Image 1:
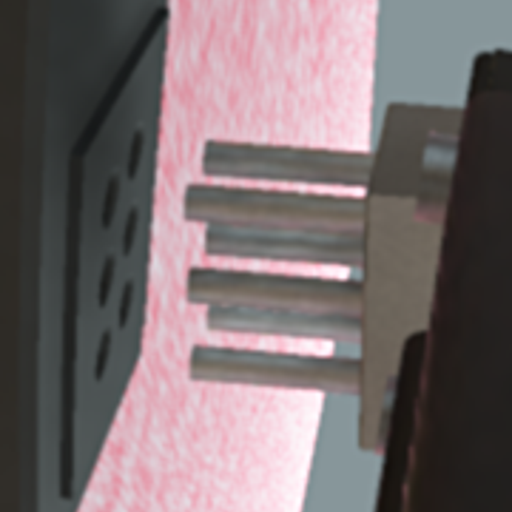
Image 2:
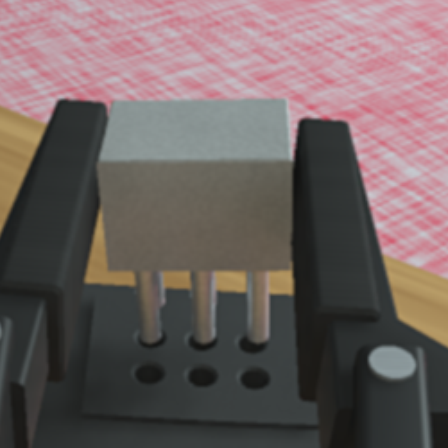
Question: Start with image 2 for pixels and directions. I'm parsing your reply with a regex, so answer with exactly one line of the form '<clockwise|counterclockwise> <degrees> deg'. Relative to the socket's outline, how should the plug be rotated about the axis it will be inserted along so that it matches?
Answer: counterclockwise 2 deg

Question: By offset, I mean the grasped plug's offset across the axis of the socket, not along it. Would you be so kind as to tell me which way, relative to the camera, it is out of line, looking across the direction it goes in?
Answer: Away from the camera

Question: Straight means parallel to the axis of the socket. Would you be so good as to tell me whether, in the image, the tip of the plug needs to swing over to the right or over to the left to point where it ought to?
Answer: It needs to swing 6° over to the left.

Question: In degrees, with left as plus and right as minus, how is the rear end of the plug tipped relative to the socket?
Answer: +6°

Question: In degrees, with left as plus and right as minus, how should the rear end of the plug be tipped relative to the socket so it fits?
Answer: -6°
